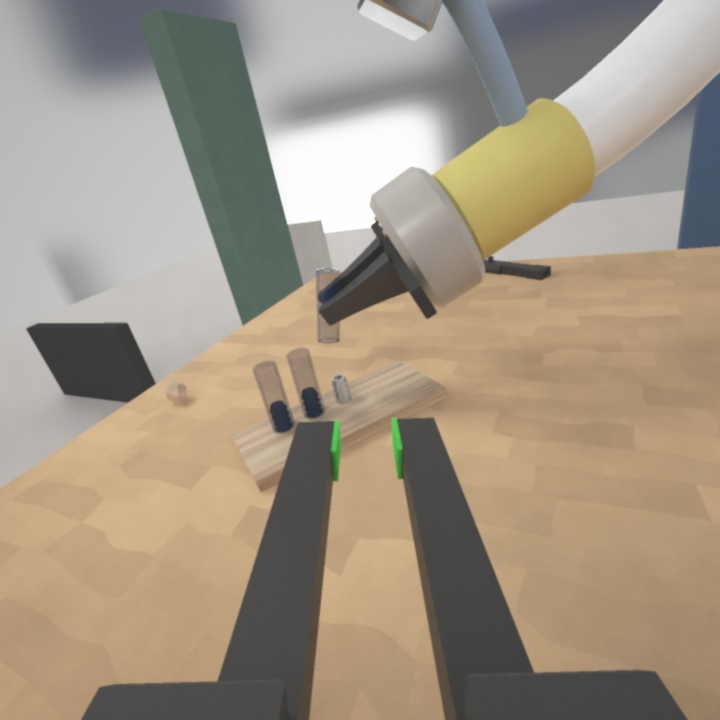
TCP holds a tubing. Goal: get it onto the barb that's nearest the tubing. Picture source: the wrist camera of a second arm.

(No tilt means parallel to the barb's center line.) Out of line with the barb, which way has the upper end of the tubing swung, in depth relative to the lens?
Away from the lens
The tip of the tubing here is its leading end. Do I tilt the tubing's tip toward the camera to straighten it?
No.
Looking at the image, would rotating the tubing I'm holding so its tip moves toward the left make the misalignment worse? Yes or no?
Yes
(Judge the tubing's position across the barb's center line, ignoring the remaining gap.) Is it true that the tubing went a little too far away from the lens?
Yes
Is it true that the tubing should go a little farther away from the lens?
No
